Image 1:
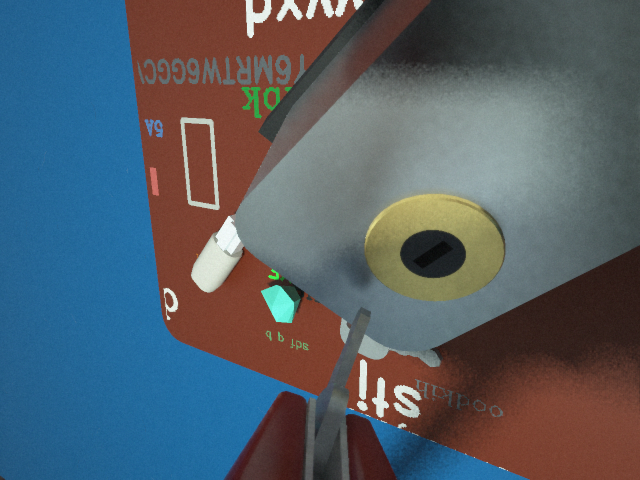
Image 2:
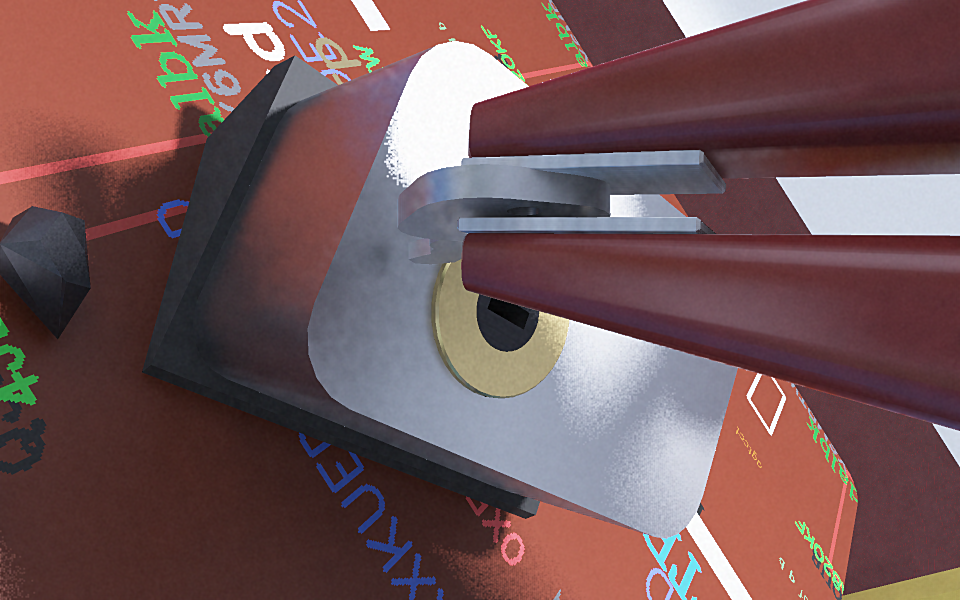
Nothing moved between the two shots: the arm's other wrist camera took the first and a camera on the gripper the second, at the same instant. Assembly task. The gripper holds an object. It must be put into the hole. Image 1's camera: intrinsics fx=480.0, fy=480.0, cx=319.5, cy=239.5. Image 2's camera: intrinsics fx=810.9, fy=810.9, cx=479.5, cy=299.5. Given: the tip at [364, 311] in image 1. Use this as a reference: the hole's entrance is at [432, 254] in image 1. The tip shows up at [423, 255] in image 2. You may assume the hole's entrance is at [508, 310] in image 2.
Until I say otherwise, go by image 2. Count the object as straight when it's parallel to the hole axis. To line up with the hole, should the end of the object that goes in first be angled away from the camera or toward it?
toward
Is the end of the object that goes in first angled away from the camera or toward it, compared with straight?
away
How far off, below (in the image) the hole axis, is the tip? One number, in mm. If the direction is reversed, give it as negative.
-9.2
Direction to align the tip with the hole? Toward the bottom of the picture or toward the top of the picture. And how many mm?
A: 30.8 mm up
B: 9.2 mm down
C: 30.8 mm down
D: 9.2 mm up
B
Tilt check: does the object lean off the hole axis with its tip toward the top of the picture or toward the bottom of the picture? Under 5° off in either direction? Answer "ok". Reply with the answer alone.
down
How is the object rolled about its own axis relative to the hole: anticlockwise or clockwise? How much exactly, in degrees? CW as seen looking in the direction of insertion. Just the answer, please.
anticlockwise, 21°
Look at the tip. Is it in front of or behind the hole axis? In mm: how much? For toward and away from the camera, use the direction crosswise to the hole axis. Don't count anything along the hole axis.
in front, 20.6 mm
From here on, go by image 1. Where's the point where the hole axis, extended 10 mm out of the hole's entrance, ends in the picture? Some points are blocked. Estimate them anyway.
[432, 286]
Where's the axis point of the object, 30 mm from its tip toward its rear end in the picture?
[319, 428]
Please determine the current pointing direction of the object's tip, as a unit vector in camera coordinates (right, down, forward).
[0.37, -0.77, 0.52]
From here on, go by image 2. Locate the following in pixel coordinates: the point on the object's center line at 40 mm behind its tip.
[526, 194]
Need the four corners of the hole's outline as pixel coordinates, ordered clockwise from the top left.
[493, 291], [529, 312], [523, 329], [487, 308]
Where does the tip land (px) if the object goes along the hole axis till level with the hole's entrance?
[410, 256]
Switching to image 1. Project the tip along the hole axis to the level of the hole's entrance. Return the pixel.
[366, 300]
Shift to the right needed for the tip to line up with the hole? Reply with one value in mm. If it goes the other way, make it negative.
+14.7
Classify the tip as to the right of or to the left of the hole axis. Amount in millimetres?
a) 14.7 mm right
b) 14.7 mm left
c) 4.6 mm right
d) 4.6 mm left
b
